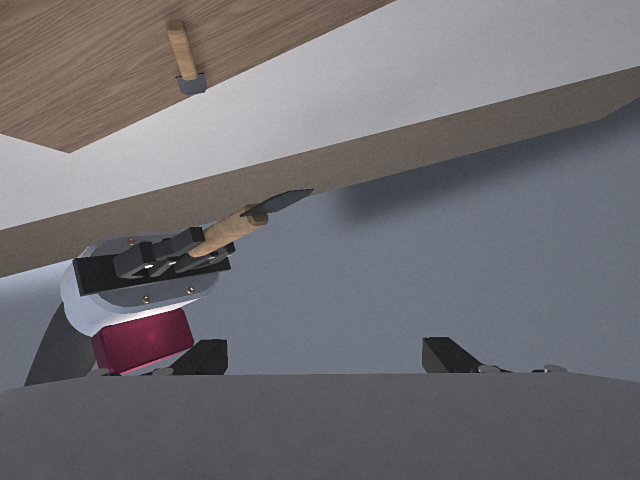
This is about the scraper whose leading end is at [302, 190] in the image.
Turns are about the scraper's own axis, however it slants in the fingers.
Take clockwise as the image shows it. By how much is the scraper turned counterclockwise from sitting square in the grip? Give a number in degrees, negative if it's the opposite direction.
5
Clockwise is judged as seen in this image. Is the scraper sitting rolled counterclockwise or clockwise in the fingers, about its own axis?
counterclockwise
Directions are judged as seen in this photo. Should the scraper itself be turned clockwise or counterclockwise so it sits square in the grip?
clockwise
